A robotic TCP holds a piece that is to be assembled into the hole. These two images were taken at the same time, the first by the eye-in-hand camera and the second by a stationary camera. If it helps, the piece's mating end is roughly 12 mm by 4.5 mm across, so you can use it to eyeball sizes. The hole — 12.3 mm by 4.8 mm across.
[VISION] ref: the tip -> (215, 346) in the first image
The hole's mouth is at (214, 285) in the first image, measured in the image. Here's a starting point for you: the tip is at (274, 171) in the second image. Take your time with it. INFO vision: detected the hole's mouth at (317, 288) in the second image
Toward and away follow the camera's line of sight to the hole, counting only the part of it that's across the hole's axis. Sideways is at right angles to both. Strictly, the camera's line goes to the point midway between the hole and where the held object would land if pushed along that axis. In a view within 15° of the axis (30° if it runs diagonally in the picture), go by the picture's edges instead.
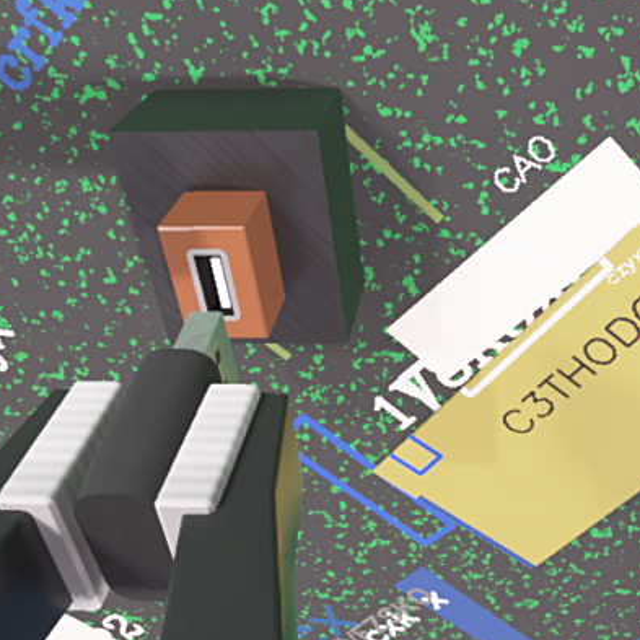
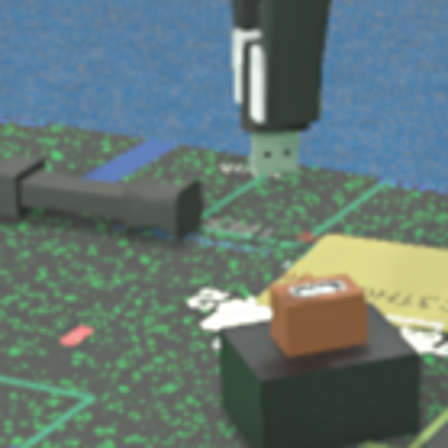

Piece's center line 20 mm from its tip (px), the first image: (175, 447)
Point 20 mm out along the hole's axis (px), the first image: (177, 349)
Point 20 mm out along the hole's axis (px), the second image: (316, 219)
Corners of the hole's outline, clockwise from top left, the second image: (293, 288), (336, 281), (342, 288), (298, 295)
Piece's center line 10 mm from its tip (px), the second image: (275, 135)
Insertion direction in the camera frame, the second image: [-0.04, 0.94, 0.33]
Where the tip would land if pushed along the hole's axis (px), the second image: (276, 278)
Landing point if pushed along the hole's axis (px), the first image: (268, 244)
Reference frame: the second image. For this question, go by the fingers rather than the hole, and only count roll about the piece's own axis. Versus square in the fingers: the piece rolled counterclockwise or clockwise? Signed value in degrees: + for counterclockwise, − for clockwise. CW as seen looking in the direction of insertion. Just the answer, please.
-0.1
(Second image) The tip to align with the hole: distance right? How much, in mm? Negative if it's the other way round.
11.1
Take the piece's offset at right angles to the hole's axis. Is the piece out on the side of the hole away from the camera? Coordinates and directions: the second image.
Yes
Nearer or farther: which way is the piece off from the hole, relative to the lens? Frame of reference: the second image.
Farther
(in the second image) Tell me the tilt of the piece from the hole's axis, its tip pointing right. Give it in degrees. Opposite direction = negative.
-2.6
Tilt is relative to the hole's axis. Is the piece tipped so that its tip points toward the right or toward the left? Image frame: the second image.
Its tip points toward the left.
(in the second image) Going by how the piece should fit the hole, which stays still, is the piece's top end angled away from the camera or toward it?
The top end is angled 3.0 degrees away from the camera.
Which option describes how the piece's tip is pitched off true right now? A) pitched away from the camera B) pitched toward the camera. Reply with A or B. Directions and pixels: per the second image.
B
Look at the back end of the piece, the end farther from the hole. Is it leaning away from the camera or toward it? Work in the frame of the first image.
Away
